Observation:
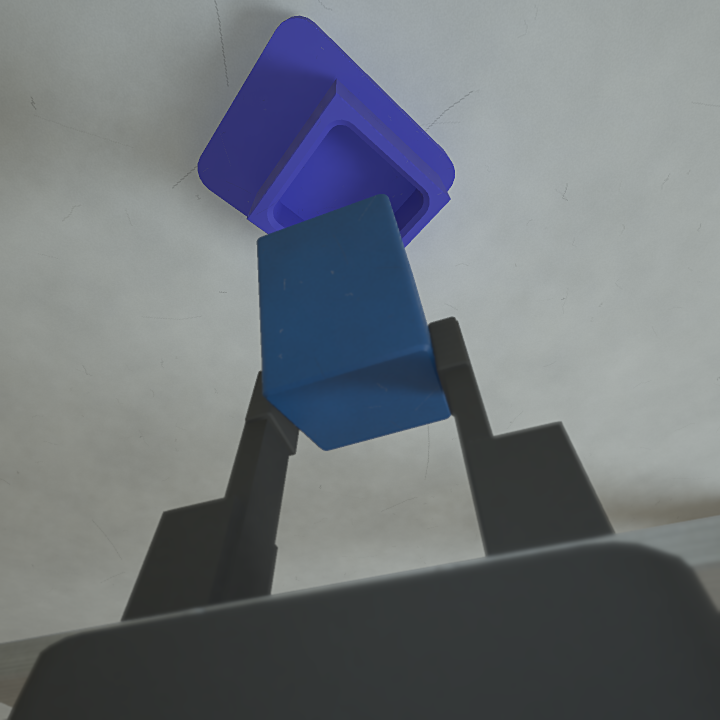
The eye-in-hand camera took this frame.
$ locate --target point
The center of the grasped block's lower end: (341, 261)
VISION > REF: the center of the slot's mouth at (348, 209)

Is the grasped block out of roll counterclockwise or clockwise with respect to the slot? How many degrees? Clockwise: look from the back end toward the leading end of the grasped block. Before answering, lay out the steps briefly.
Across its leading end, its midline runs from (286, 280) to (399, 241)
Matched to the slot, that would run from (305, 295) to (382, 221)
So it's rolled about 31° clockwise
So: clockwise, 31°
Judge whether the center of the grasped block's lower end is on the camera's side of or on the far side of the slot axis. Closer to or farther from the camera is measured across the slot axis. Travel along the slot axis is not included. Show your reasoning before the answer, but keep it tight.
Leading end at (341, 261), slot at (348, 209)
Gap along the axis ≈ 45.6 mm
Pushed straight in, it lands at (341, 206)
Its miss has a component of 3.1 px towards the camera
Scale that way ≈ 2.58 px/mm
Offset = 3.1 / 2.58 = 1.2 mm
So: camera's side
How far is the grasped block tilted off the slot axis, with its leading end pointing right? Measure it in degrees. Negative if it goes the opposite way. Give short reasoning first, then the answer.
Leading end at (341, 261)
50 mm back along its center line: (366, 403)
If it were straight, that would be at (341, 363)
The difference has a component of 24.9 px right
At about 4.23 px/mm, that's 24.9 / 4.23 = 5.9 mm
Its back end leans asin(5.9 / 50) = 7° that way, so its leading end points left
So: -7
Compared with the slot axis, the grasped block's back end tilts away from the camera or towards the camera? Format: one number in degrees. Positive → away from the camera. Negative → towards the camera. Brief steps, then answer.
If it were straight, the grasped block would be seen about 27° from end-on
It's seen about 45° from end-on
Its back end leans 45 - 27 = 18° away from the camera, so its leading end points towards the camera
So: 18
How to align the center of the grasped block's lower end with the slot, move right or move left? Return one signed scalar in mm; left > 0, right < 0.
-2.6
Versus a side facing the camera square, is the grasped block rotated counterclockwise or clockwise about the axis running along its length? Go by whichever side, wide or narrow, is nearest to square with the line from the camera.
counterclockwise
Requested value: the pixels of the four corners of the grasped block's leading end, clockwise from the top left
(257, 238), (383, 193), (412, 280), (308, 313)
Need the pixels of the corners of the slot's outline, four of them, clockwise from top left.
(338, 119), (430, 201), (355, 281), (267, 217)
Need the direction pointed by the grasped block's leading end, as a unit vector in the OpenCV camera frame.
[-0.15, -0.83, 0.54]
